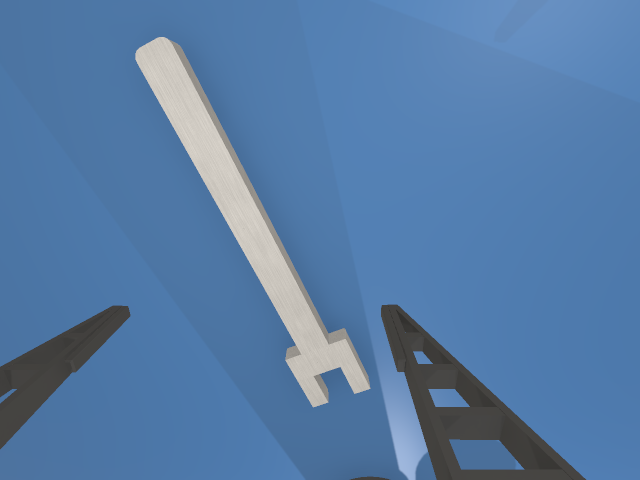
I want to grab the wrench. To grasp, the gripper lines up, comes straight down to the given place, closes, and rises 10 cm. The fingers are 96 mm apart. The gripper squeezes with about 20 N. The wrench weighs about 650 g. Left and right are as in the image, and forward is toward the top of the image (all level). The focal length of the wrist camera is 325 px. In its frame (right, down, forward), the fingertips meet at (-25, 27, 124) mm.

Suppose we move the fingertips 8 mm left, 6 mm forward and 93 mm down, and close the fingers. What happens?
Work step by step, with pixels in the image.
Open fingertips: (196, 222) and (345, 221)
Their height above the table: 6 mm
Way in: clear.
The fingers overlap it by 7 mm from their tips.
Width at the pads: 24 mm
Once gripped, the pads press on it about 20° from head-on.
Weight: about 650 g
Center of mass: (273, 267), 34 mm horizontally from the middle of where it's gripped
That's more twist than the pads can resist.
Answer: It swings in the fingers, since they grip too far from its center of mass.
